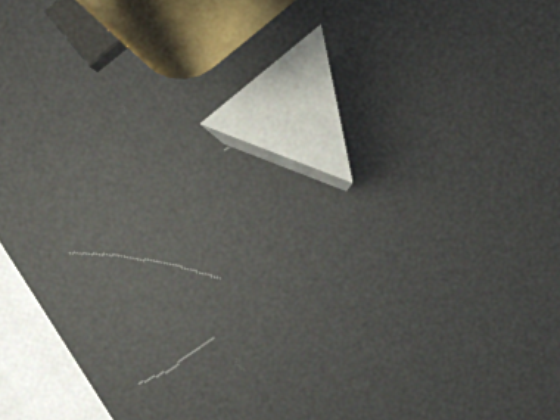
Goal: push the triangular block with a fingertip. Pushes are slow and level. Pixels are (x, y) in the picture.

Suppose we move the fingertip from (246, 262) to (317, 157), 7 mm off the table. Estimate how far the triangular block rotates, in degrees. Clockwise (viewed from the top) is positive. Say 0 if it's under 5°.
-52

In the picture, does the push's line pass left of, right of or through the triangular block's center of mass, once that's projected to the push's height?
Right of it

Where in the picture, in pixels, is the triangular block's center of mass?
(294, 122)

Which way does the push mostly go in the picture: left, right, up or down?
up
